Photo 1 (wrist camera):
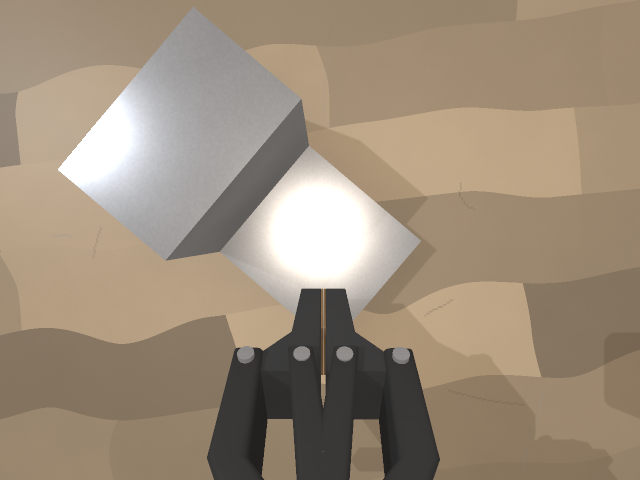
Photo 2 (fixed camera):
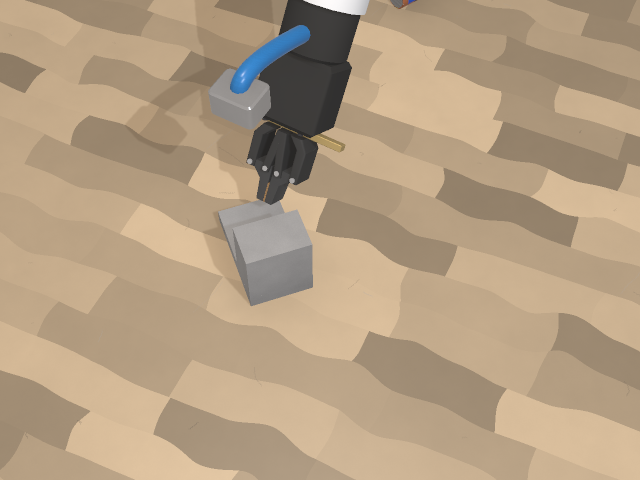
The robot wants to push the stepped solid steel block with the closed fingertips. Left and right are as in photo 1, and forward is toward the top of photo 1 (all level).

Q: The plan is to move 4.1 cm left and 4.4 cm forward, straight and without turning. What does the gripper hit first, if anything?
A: The stepped solid steel block
